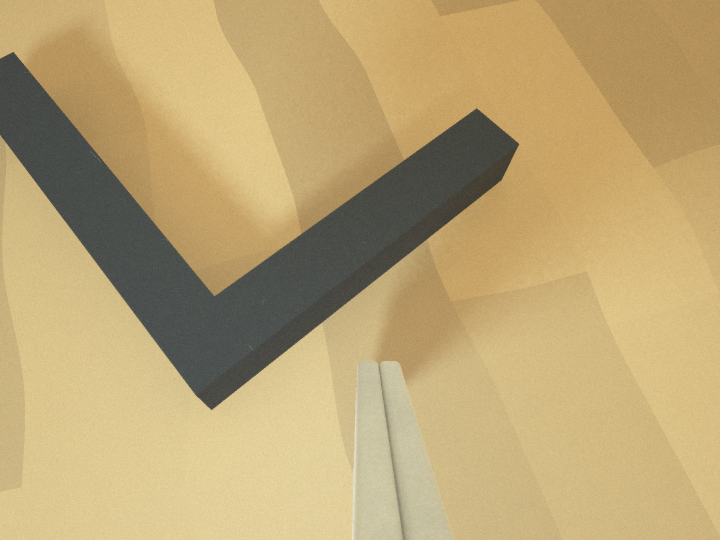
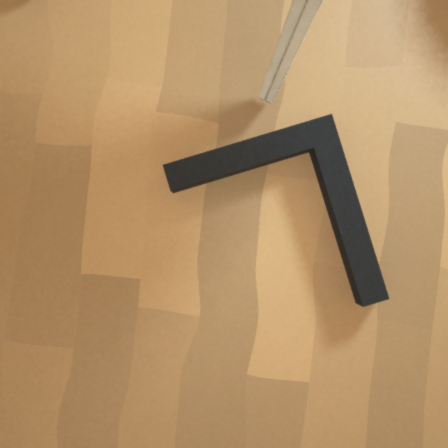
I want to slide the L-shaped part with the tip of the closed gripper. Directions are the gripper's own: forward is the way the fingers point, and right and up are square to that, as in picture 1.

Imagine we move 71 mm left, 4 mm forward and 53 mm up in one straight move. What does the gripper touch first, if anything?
The L-shaped part

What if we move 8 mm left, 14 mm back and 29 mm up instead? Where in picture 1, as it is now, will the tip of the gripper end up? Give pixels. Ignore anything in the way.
(351, 295)
